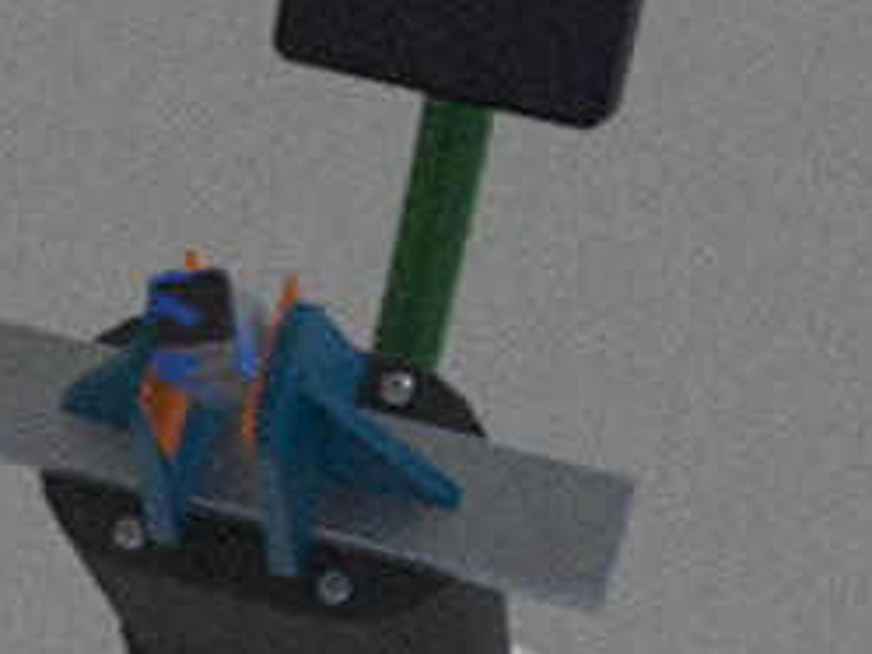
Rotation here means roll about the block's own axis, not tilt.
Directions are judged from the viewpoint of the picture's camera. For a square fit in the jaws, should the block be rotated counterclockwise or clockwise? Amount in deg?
20° clockwise
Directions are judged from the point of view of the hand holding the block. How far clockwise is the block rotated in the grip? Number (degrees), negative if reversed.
20
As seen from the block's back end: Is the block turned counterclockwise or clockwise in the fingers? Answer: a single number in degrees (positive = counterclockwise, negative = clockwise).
-20
